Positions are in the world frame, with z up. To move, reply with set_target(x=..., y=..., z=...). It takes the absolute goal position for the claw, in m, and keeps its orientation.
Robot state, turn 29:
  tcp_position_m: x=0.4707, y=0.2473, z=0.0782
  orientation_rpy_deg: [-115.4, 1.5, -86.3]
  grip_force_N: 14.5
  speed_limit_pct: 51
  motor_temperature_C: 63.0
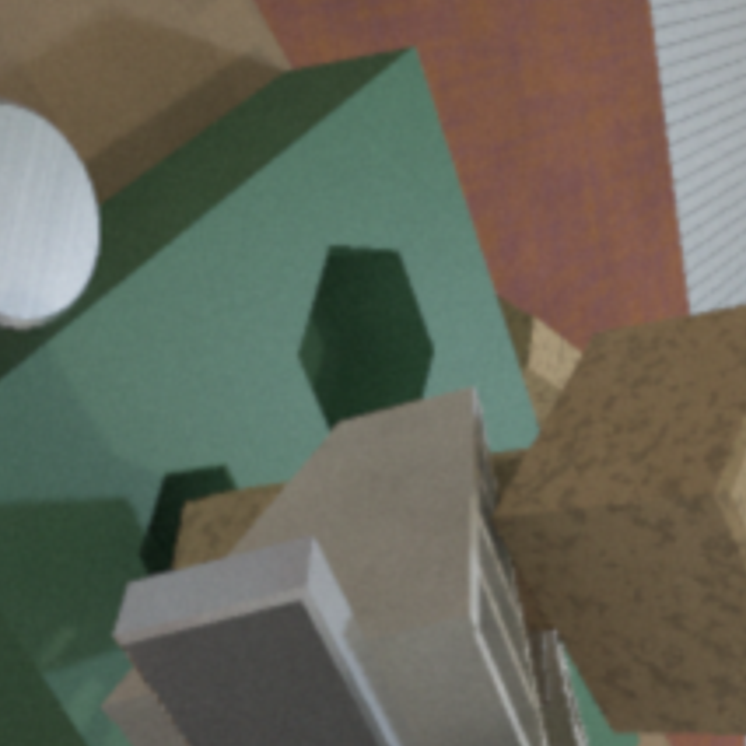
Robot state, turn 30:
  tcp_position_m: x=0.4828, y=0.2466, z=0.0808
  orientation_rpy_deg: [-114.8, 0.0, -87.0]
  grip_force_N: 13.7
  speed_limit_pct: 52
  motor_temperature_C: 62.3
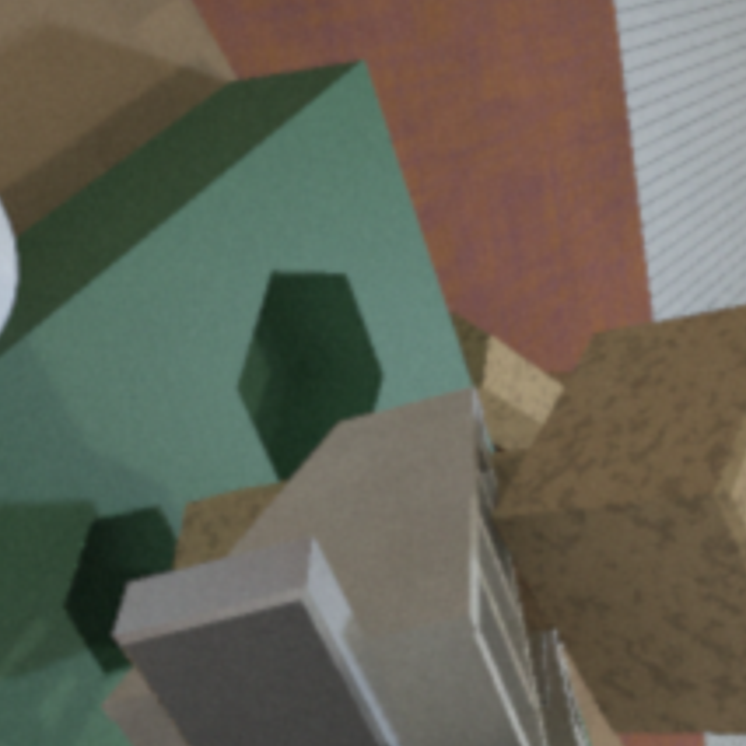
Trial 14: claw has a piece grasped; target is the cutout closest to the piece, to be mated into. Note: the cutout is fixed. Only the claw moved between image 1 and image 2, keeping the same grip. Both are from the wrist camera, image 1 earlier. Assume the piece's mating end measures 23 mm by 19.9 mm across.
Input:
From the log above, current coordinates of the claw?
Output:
x=0.4828, y=0.2466, z=0.0808
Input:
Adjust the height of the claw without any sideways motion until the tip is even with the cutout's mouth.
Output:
set_target(x=0.4828, y=0.2466, z=0.0684)
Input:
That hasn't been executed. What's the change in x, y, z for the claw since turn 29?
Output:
x=0.0121, y=-0.0007, z=0.0026
